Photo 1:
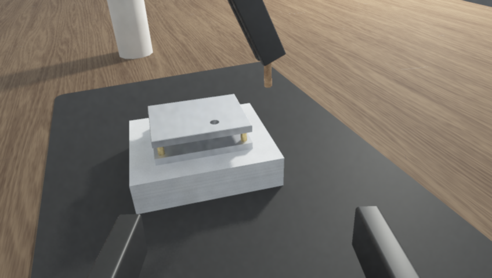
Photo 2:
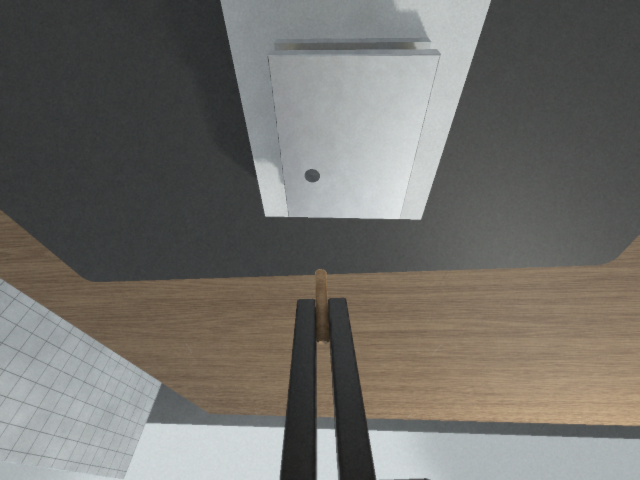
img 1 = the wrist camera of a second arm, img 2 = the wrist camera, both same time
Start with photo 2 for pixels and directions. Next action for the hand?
Swing the grasped peg's tail end 4 degrees to the left, pivoting on its tip. Shift the grasped peg 7.8 mm to the left and 43.4 mm toward the viewer. Then push it straight in.
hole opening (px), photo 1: [214, 122]
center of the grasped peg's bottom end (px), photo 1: [267, 86]
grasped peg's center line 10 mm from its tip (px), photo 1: [267, 74]
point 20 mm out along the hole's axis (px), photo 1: [212, 98]
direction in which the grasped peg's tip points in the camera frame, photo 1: [0.04, 0.88, 0.47]
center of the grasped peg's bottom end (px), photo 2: [320, 271]
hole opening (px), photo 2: [312, 175]
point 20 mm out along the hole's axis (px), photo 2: [308, 204]
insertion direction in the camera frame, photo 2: [0.05, -0.73, 0.68]
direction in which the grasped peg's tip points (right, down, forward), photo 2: [-0.02, -0.74, 0.68]
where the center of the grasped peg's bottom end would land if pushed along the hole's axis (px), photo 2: [322, 241]
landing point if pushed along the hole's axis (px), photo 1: [267, 111]
